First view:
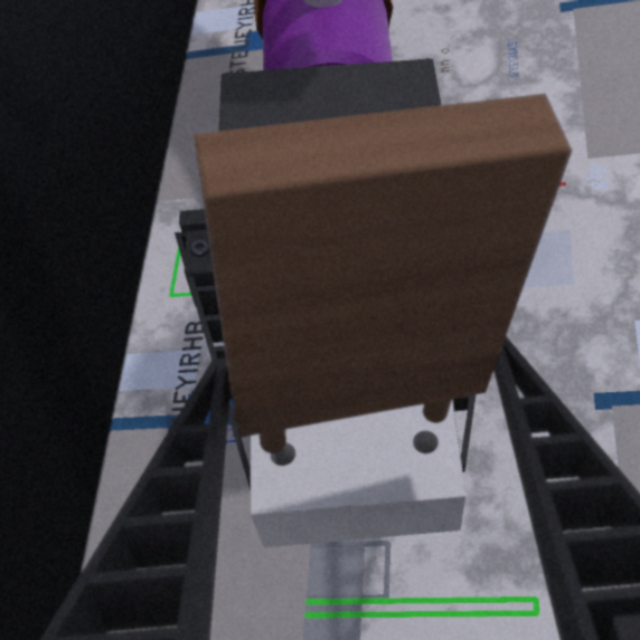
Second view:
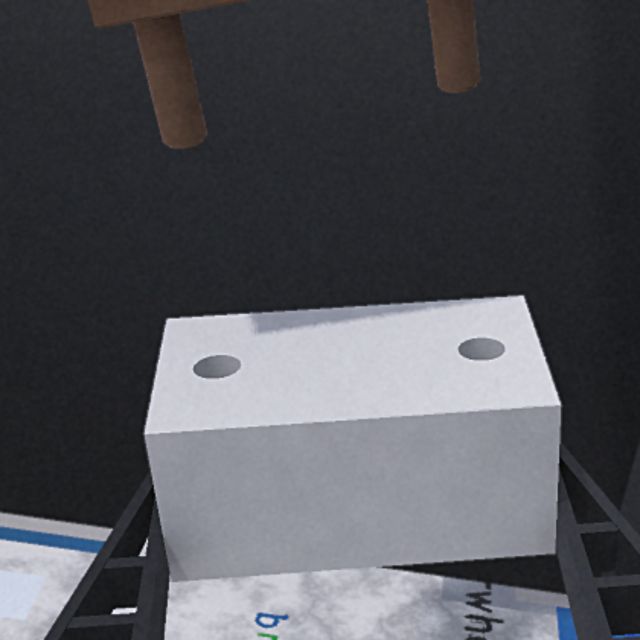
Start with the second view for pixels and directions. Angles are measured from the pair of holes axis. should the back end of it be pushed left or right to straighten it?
right
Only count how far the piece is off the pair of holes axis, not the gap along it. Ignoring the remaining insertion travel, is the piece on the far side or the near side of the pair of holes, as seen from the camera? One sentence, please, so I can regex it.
It is on the far side.
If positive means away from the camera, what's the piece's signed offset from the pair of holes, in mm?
+9 mm
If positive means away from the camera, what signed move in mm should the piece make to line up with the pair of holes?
-9 mm
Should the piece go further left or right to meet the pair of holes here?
right
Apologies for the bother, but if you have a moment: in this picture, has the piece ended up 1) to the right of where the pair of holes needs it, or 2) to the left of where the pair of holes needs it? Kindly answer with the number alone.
2
